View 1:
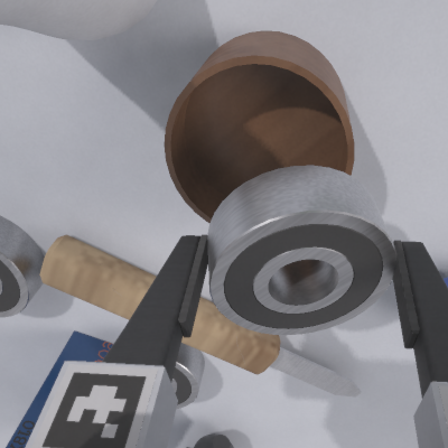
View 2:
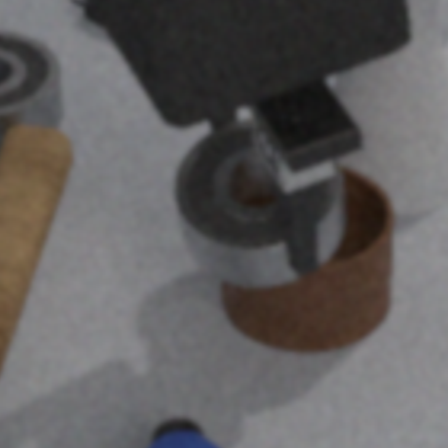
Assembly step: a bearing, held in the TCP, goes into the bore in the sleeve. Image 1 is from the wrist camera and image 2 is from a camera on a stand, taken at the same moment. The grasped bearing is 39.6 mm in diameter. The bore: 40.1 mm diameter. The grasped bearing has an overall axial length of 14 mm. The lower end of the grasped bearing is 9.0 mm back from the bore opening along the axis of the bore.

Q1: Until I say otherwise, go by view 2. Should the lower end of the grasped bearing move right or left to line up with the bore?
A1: Right
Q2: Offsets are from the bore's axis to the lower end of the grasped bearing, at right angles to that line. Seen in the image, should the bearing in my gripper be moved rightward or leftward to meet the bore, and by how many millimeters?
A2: Rightward, 10.5 mm
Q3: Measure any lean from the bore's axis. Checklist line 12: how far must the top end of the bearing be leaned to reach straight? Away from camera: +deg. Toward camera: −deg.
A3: 14°
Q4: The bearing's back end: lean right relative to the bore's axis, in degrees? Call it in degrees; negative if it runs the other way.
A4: -5
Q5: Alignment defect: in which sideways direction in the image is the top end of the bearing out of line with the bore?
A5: Left
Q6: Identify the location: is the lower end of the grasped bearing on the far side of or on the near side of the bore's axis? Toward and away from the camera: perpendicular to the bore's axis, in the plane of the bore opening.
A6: Near side
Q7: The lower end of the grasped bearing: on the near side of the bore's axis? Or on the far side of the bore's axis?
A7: Near side
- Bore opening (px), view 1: (257, 160)
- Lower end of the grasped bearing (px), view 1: (293, 238)
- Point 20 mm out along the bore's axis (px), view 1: (247, 204)
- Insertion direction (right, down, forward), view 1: [0.10, -0.64, 0.76]
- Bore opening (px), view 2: (306, 214)
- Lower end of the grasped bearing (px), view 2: (263, 219)
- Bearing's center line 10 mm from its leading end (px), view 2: (258, 192)
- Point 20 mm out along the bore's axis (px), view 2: (306, 147)
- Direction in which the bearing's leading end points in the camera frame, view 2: [0.07, 0.46, 0.88]
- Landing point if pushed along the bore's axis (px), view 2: (263, 249)
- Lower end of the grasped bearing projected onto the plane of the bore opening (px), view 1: (294, 217)
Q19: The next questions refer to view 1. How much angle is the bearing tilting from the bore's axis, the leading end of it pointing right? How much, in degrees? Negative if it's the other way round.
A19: -12
